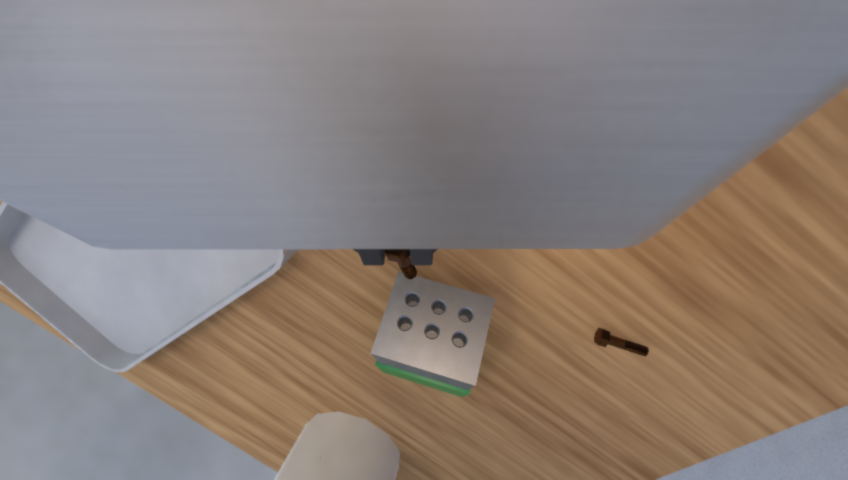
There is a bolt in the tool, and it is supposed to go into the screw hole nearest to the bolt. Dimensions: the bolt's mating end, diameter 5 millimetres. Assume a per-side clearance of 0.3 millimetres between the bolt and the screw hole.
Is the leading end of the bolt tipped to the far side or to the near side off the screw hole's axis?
near side
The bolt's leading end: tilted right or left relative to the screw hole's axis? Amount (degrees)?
right, 9.4°
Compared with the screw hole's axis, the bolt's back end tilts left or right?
left
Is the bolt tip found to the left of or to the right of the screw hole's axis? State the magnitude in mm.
0 mm
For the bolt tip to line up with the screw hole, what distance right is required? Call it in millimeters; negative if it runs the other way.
0
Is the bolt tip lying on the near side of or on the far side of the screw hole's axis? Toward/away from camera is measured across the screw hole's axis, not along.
far side
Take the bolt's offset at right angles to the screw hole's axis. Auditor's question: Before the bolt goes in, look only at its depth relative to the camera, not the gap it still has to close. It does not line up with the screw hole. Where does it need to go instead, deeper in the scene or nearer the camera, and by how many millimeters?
Nearer the camera, 1 mm
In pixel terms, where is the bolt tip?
(410, 273)
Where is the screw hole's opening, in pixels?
(412, 299)
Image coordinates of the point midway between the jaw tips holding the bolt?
(398, 251)
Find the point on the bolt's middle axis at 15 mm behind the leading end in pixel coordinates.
(401, 256)
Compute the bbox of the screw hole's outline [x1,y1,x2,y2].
[406, 293, 418, 305]
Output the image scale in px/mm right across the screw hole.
2.3
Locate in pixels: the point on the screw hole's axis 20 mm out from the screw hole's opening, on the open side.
(410, 285)
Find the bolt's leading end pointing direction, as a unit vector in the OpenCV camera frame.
[0.17, 0.45, 0.88]
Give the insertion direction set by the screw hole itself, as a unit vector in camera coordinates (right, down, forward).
[0.00, 0.41, 0.91]
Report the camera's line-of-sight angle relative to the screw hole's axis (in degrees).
15.5°
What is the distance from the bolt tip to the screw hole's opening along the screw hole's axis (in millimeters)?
31 mm
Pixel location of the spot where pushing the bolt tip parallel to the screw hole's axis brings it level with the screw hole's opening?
(413, 296)
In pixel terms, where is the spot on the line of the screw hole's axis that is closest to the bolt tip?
(410, 276)
